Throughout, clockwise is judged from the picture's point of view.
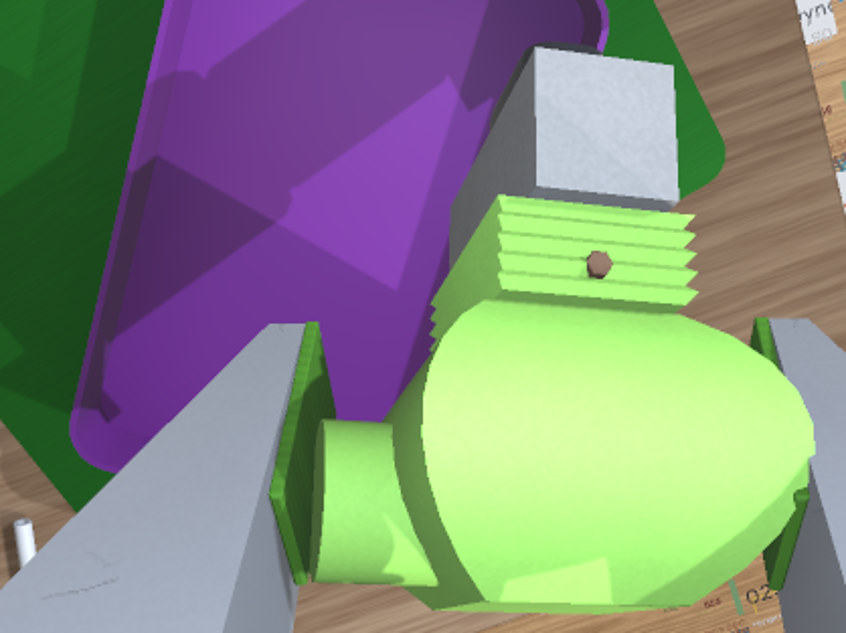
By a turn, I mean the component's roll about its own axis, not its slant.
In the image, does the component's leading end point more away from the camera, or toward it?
Away

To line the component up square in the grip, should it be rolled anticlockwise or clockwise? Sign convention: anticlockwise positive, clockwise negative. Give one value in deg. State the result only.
17

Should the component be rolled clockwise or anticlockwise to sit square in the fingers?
Anticlockwise
